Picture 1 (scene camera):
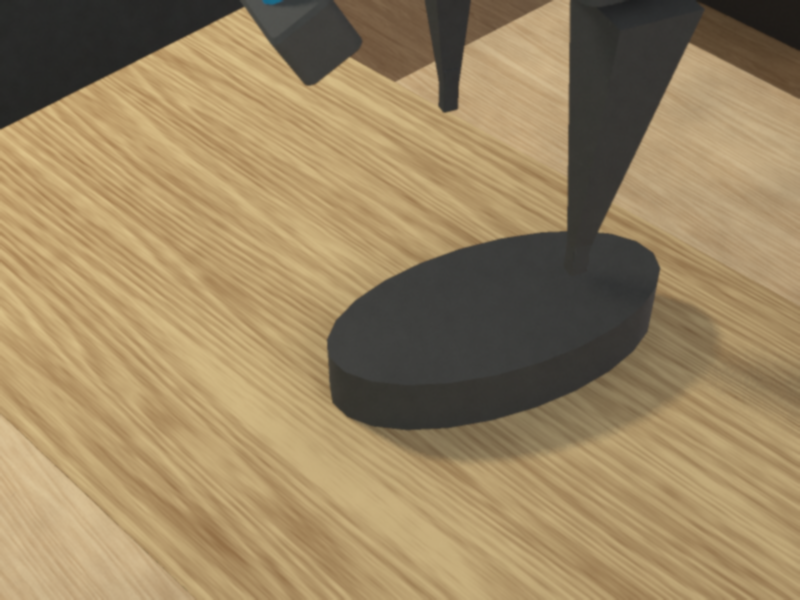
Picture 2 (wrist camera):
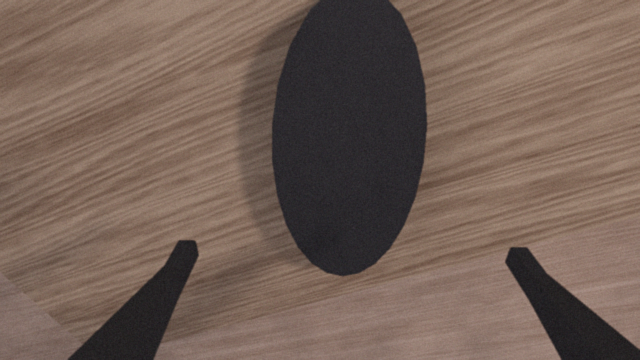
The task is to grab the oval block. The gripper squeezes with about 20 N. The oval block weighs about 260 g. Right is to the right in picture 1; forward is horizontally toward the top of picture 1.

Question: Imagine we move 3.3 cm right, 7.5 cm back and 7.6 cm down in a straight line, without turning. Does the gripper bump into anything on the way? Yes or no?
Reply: Yes
